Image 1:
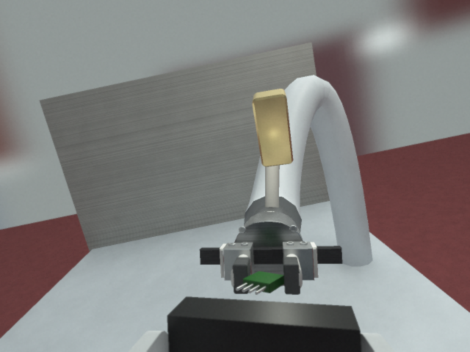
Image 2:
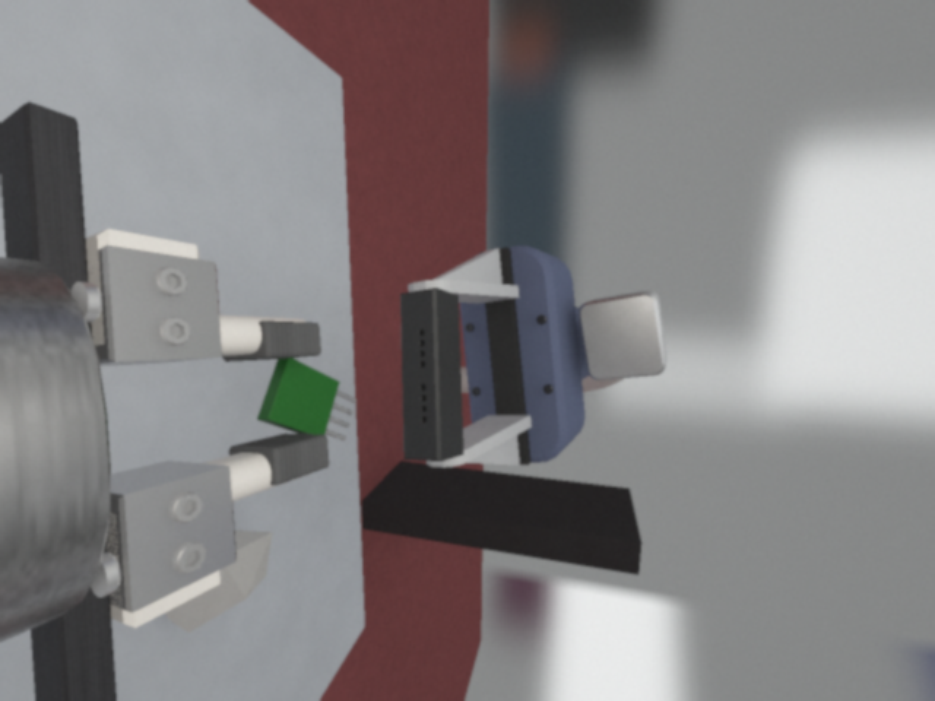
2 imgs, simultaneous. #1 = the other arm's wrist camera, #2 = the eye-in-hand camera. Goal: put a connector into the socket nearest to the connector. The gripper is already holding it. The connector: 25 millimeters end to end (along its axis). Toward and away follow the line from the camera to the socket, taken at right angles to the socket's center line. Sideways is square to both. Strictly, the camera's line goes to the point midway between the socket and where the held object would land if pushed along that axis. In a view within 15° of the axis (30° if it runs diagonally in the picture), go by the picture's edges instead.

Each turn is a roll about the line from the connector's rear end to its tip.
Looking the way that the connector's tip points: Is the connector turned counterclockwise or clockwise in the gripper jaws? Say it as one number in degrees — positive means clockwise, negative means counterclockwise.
-1
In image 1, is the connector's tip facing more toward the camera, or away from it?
toward
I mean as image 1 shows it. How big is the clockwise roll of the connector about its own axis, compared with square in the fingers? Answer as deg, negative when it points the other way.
1
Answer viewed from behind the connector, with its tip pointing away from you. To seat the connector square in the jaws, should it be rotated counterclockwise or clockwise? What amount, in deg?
1° clockwise
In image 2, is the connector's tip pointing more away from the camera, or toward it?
away
